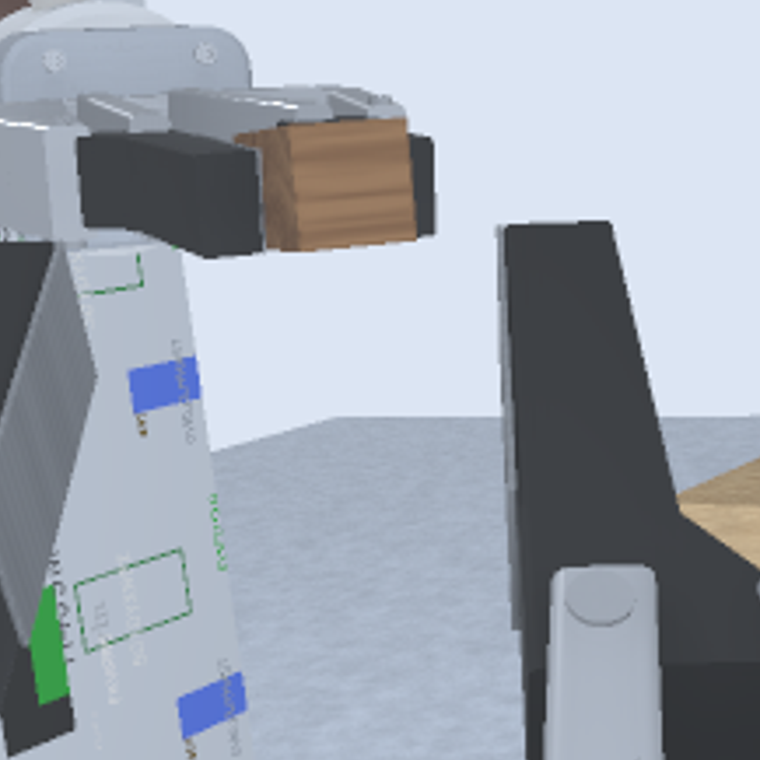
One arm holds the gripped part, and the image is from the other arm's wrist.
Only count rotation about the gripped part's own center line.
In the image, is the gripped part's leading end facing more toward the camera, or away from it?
toward
